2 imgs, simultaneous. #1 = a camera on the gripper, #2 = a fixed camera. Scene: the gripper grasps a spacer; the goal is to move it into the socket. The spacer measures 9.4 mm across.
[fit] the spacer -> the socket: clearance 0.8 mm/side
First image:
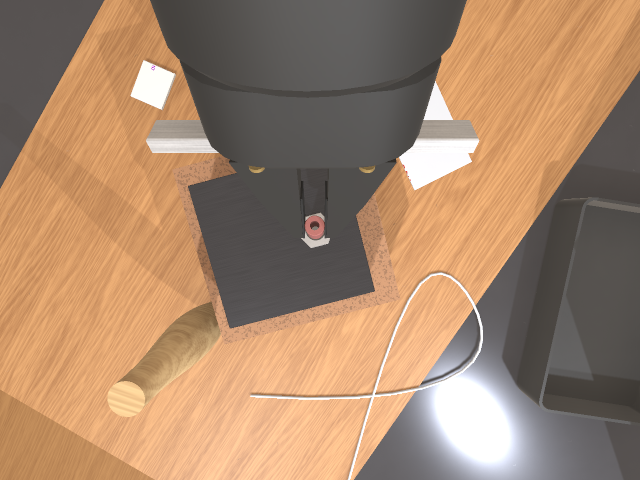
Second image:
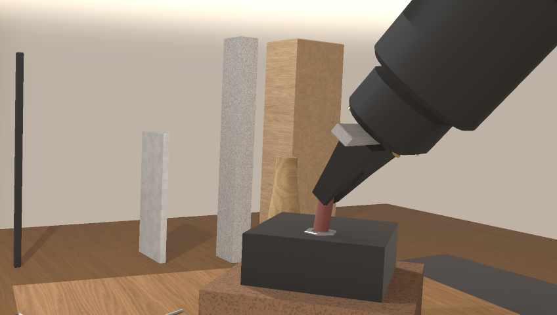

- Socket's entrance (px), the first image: [315, 230]
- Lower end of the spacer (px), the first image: [315, 230]
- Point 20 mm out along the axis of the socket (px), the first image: [315, 232]
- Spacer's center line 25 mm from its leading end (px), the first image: [314, 226]
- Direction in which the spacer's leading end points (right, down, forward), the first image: [0.00, 0.05, 1.00]
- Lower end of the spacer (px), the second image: [320, 229]
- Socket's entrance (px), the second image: [320, 230]
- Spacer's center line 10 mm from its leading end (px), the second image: [323, 213]
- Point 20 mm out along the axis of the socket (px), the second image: [322, 198]
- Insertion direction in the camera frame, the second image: [-0.04, 1.00, 0.07]
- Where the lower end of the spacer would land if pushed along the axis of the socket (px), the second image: [320, 230]
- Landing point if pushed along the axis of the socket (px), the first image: [315, 230]
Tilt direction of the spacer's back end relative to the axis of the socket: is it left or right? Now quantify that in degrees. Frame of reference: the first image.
0 deg
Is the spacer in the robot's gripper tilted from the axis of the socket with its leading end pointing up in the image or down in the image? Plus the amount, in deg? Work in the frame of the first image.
Down, 8 deg
